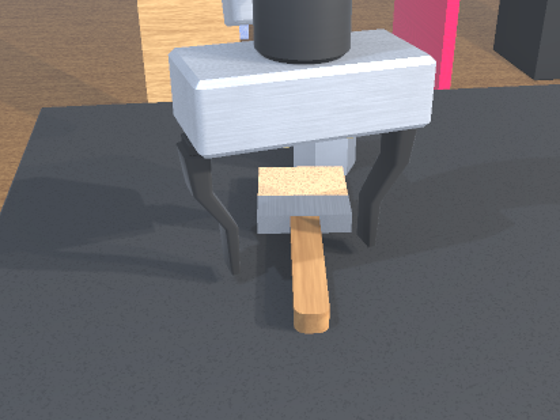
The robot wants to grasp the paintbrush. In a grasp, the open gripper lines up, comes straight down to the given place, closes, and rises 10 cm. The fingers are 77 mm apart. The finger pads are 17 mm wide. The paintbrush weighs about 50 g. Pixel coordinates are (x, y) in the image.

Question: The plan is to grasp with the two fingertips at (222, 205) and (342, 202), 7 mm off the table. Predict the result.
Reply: A finger hits the paintbrush on the way in.
